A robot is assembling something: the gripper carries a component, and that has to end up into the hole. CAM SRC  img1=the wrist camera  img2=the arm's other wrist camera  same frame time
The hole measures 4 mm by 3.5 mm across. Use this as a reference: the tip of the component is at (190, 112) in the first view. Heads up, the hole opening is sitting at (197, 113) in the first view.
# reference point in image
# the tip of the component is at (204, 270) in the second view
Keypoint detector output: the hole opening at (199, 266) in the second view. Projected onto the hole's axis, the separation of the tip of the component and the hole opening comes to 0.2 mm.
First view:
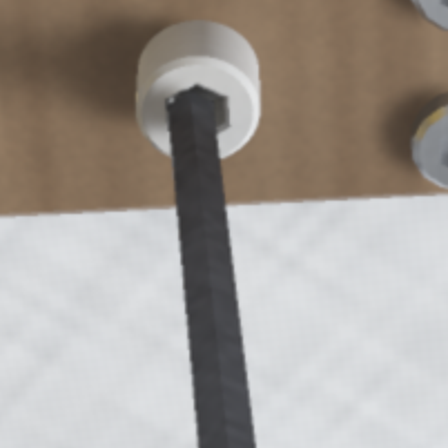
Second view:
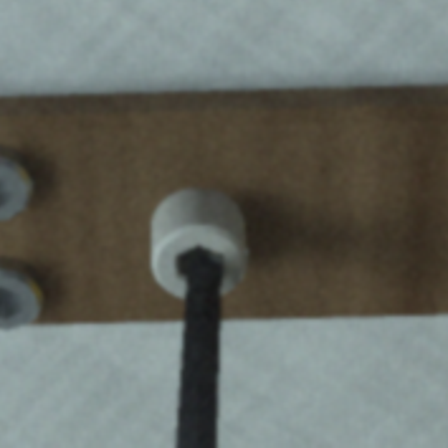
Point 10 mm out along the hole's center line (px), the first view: (195, 200)
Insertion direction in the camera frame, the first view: [0.06, -0.59, 0.81]
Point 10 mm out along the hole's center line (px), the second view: (203, 358)
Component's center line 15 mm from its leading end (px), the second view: (198, 415)
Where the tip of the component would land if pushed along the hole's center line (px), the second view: (204, 268)
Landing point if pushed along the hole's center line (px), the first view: (190, 110)

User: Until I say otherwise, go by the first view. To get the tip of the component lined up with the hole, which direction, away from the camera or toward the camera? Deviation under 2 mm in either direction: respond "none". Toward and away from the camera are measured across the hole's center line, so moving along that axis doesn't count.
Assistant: none

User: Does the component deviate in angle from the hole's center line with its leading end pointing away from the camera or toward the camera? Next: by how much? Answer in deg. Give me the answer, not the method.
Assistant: 0°

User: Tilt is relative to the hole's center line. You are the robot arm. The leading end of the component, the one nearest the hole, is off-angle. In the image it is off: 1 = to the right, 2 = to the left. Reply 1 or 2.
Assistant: 2

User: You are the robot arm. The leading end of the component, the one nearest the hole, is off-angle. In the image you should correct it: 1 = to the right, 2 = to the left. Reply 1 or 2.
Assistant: 1
